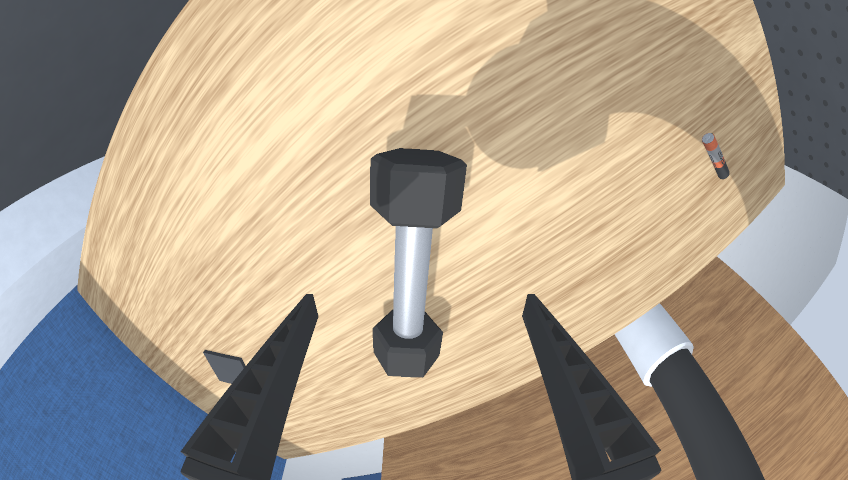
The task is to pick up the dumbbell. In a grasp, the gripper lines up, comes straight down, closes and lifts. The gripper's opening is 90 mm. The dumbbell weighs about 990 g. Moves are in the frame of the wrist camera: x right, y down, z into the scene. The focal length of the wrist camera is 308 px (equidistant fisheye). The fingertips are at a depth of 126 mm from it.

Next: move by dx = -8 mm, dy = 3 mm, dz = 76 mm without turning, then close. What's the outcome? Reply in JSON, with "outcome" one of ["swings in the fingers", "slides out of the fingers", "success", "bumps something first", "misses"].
{"outcome": "misses"}

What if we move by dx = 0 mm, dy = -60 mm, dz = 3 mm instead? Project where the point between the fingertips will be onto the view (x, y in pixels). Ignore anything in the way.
[420, 166]

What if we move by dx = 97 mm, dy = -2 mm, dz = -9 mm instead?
[632, 296]

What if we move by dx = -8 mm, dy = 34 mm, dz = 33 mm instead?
[405, 354]

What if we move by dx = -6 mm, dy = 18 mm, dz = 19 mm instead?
[407, 334]

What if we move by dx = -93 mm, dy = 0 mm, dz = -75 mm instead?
[101, 336]

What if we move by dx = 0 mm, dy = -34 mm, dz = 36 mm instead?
[421, 228]

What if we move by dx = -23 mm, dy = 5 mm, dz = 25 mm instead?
[374, 305]

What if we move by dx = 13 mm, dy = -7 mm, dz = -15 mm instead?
[454, 297]
